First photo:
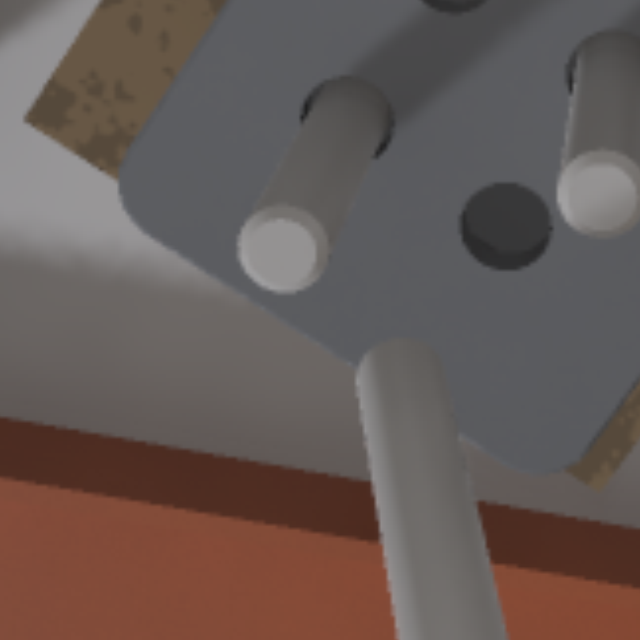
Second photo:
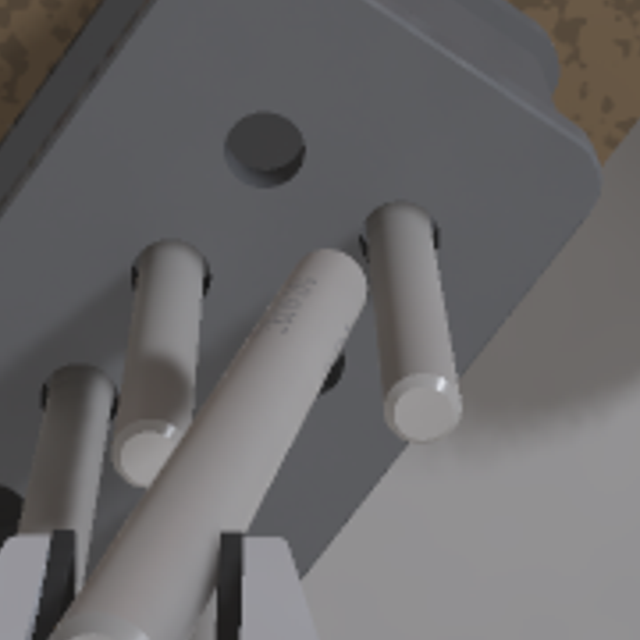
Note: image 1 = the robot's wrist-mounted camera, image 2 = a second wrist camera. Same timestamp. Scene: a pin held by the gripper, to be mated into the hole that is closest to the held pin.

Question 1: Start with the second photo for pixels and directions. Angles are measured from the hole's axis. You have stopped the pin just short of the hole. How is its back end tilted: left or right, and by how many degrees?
Left, 11°
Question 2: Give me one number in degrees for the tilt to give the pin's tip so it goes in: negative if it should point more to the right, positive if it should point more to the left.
+11°
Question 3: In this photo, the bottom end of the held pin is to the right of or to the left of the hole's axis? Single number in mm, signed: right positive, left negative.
4.7
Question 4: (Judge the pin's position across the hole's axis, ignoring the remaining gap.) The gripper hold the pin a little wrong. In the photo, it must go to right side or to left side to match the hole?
Left side
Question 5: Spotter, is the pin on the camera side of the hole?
Yes
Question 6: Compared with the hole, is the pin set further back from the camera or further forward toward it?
Further forward
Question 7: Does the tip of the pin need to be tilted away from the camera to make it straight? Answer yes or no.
no
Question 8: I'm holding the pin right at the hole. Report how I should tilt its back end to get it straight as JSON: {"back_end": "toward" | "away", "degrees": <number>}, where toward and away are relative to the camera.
{"back_end": "away", "degrees": 8}
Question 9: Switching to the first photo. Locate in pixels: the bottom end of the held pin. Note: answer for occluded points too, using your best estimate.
x=399, y=372
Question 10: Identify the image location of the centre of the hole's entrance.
x=506, y=226
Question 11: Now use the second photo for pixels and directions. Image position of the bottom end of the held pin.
x=330, y=284
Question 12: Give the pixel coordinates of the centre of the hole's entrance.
x=264, y=150
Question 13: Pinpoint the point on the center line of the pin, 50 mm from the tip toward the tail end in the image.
x=143, y=600
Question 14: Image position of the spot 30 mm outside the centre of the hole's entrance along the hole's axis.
x=261, y=311
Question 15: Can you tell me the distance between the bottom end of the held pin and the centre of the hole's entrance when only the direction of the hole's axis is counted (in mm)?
27.3 mm
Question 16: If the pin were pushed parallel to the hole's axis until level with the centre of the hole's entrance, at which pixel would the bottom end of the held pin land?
x=322, y=142
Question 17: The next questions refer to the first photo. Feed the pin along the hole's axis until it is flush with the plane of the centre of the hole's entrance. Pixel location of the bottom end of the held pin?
x=440, y=236
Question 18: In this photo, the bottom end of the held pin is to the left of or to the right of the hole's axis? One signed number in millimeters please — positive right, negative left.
-4.4
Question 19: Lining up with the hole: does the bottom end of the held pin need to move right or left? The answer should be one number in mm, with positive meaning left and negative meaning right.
-4.4
